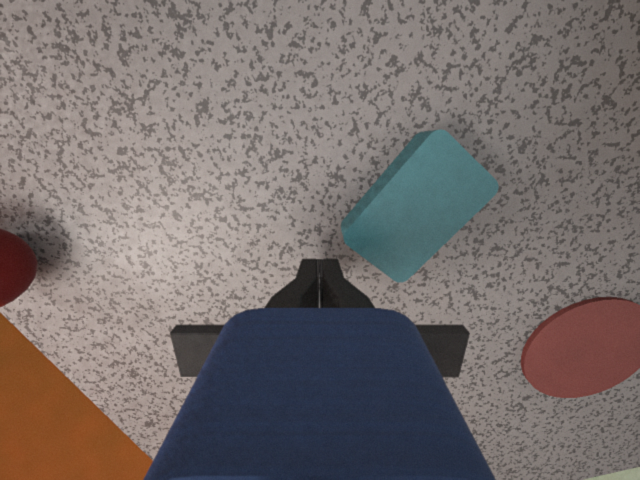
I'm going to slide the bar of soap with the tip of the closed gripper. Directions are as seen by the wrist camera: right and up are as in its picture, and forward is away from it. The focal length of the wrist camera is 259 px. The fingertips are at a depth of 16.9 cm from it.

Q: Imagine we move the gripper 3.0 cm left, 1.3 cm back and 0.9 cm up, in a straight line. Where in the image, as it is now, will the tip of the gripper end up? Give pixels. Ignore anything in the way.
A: (270, 260)

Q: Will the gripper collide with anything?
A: No

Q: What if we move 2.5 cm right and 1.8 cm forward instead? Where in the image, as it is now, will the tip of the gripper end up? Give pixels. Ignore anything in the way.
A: (353, 270)

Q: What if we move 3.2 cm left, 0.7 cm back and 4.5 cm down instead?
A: (269, 347)

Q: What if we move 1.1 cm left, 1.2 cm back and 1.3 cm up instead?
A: (302, 253)

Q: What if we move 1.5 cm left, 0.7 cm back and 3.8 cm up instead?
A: (296, 213)

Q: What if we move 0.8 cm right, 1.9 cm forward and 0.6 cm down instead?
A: (331, 277)

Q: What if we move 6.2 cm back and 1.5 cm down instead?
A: (319, 328)
